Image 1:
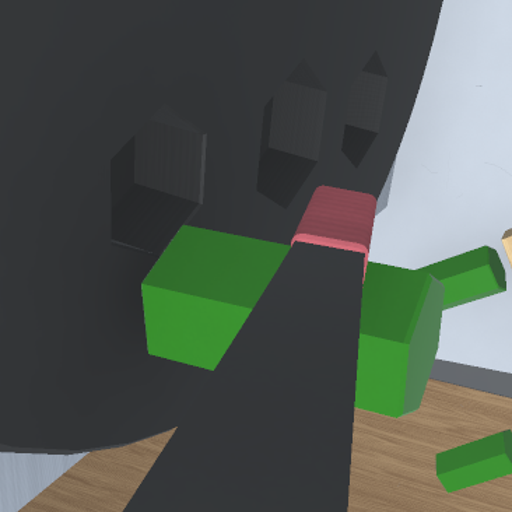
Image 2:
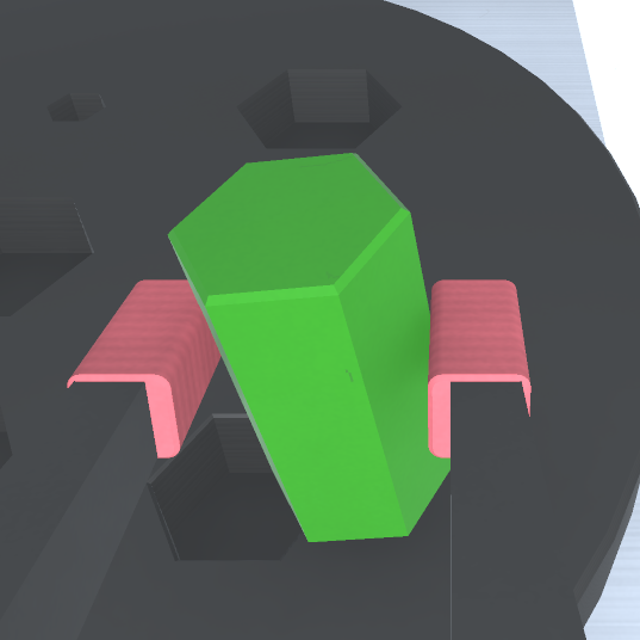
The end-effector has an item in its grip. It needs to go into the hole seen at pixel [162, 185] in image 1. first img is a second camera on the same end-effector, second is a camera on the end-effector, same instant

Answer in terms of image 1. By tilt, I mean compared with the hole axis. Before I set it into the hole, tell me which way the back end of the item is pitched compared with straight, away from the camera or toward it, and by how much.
Toward the camera by 4°
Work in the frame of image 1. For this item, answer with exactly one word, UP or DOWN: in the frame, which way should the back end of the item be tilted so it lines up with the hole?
DOWN
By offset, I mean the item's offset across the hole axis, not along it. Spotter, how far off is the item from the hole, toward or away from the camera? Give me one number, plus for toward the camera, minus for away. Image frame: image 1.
-8 mm
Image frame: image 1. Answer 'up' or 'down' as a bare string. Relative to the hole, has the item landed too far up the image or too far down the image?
down
